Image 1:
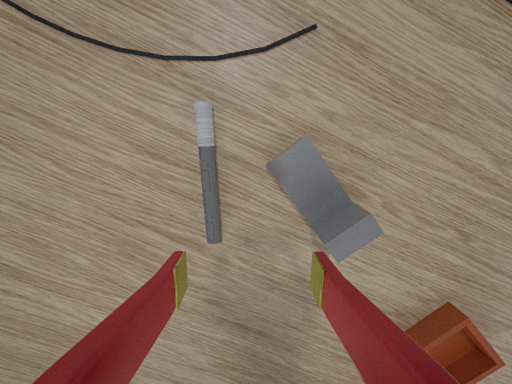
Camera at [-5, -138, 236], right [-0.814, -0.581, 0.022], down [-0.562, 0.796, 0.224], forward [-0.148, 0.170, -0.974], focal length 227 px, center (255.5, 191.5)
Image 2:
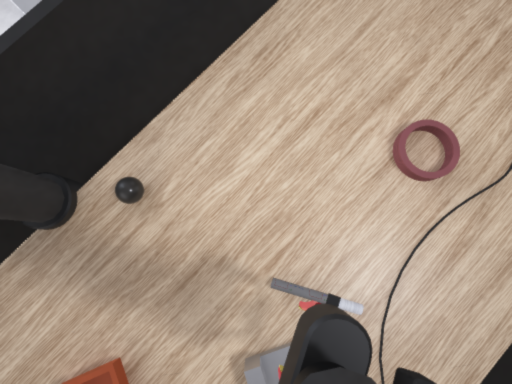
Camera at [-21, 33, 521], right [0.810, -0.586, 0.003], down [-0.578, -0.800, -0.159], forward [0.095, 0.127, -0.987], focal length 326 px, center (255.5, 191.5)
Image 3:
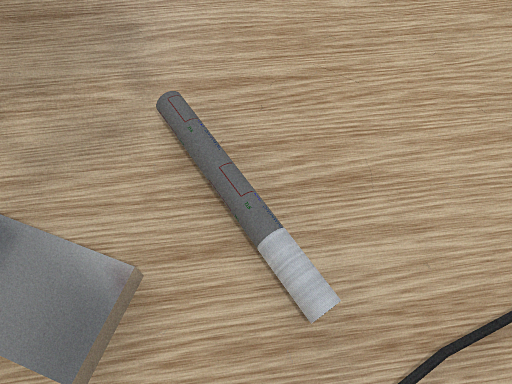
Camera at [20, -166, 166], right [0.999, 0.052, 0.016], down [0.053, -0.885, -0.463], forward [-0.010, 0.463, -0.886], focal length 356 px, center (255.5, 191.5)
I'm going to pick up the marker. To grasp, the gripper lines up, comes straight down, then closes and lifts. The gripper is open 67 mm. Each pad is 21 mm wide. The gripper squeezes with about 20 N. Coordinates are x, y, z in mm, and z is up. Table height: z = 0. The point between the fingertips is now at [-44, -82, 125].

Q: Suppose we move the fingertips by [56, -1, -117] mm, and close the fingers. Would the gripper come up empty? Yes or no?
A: No

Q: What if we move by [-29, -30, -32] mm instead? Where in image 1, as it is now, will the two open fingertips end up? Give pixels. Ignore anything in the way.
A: [260, 231] and [358, 232]

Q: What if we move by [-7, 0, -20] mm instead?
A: [205, 257] and [311, 257]

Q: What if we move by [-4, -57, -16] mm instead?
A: [254, 182] and [371, 183]

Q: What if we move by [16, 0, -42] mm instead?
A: [183, 224] and [278, 224]
